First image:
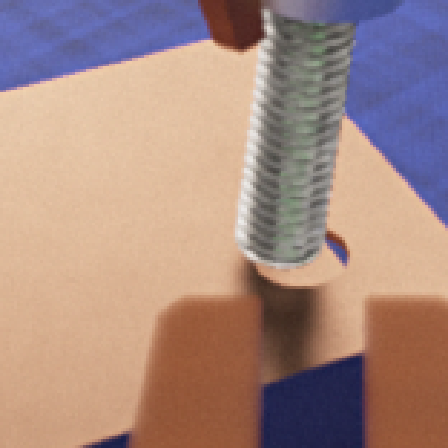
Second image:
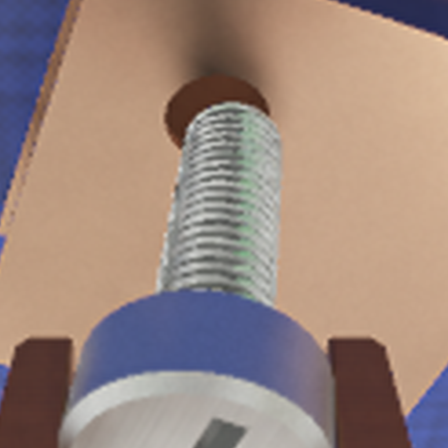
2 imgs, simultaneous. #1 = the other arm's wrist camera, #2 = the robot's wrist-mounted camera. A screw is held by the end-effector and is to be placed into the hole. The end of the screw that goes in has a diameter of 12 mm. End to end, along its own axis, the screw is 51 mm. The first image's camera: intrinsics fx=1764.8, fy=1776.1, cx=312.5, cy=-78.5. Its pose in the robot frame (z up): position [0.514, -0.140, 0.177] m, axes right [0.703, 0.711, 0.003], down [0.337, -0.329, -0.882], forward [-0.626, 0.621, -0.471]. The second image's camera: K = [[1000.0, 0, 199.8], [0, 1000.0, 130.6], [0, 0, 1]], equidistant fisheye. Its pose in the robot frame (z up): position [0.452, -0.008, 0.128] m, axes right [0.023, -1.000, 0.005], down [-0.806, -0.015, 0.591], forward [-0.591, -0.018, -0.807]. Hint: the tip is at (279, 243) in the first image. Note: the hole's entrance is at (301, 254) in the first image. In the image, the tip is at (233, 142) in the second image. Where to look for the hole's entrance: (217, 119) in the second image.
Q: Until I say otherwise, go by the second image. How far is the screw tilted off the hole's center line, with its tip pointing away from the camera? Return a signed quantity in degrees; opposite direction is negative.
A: +4
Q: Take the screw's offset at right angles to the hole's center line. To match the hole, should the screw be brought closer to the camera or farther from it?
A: Closer
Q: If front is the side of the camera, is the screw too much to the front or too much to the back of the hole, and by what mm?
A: Too much to the back, 2 mm.
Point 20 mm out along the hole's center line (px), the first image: (301, 127)
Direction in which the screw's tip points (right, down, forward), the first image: [-0.12, 0.89, 0.45]
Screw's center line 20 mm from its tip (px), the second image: (221, 245)
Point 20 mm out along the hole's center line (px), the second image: (221, 230)
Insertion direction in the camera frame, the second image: [-0.01, -0.59, 0.81]
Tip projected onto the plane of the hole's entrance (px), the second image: (233, 133)
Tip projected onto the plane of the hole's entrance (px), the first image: (279, 254)
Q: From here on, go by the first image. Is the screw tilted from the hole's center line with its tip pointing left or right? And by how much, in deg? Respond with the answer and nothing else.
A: 7 degrees left
